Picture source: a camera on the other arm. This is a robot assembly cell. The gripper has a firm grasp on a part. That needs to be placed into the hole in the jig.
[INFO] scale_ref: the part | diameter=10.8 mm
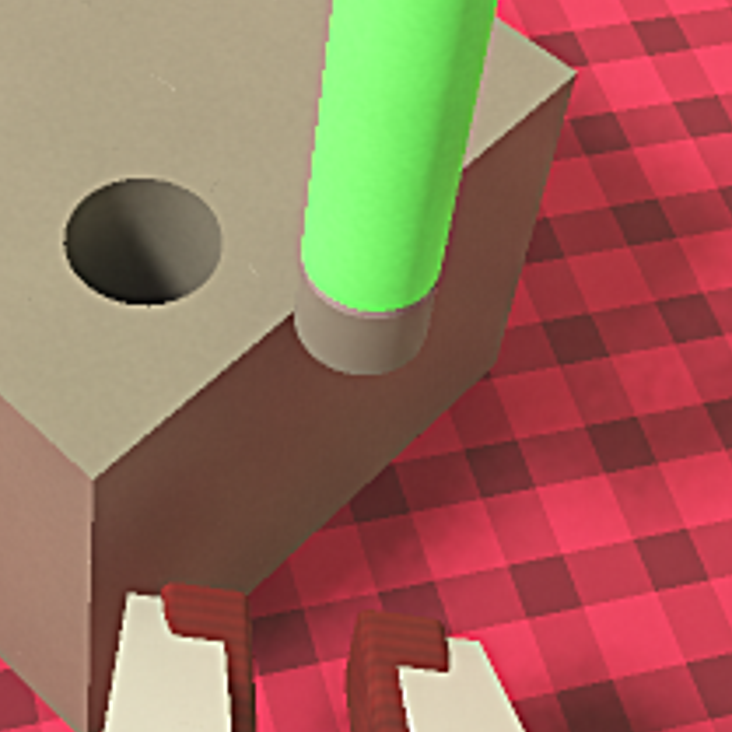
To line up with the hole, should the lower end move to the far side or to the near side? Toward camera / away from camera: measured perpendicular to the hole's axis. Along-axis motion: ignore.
Far side

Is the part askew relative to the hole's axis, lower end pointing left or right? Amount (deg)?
1 degree right

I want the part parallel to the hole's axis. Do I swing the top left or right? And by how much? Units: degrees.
1 degree right

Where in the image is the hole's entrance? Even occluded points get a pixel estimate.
[143, 240]

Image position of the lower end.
[359, 325]

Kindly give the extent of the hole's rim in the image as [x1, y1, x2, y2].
[64, 178, 222, 305]

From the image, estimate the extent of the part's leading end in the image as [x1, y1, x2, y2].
[305, 282, 413, 371]

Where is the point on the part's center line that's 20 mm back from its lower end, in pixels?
[386, 170]

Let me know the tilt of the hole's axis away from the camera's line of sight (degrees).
37

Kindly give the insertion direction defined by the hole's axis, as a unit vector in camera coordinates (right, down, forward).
[-0.06, 0.68, 0.74]

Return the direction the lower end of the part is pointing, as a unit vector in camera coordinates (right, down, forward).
[-0.05, 0.67, 0.74]

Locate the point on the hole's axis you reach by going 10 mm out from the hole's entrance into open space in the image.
[147, 164]

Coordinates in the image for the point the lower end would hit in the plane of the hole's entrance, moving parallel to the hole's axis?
[359, 327]
